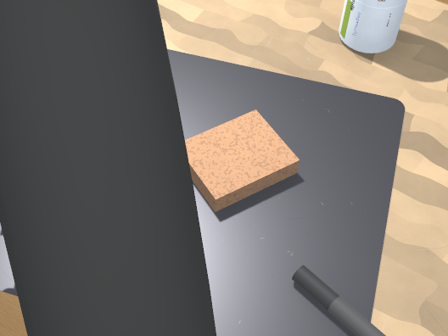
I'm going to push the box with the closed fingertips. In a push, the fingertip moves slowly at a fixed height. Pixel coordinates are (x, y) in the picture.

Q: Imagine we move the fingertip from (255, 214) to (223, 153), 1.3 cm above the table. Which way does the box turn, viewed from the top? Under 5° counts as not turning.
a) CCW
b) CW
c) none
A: b
